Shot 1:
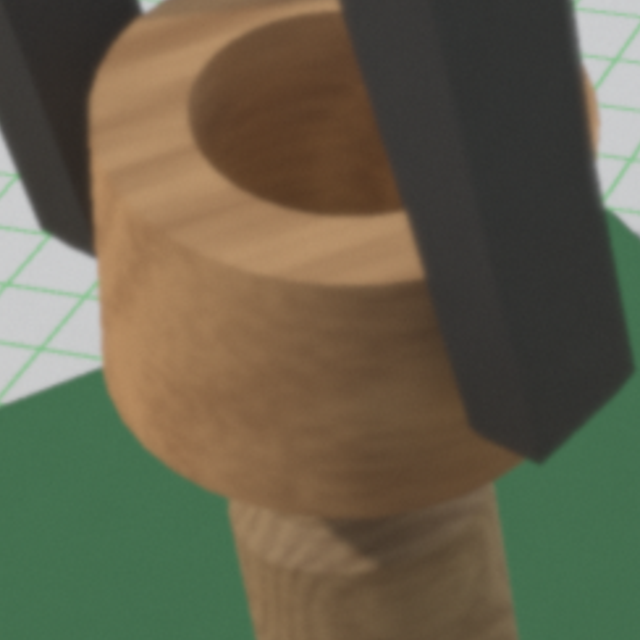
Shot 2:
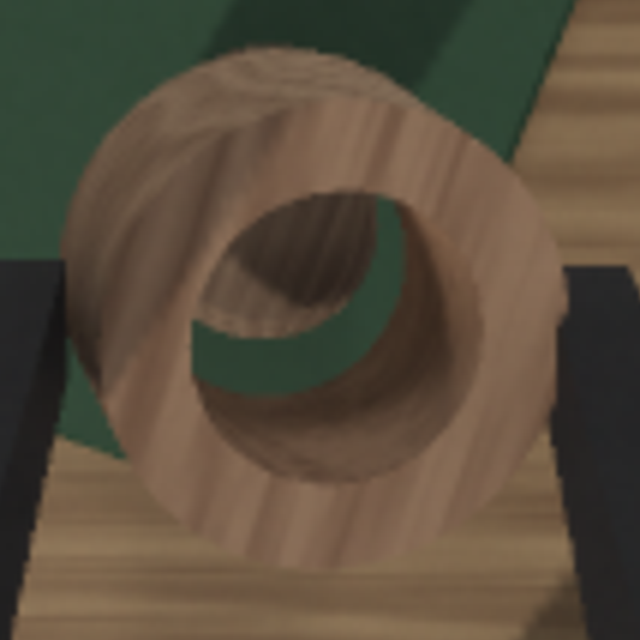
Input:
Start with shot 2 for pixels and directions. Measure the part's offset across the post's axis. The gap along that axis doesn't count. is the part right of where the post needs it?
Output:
yes
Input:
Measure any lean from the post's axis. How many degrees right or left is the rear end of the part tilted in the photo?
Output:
13° right.
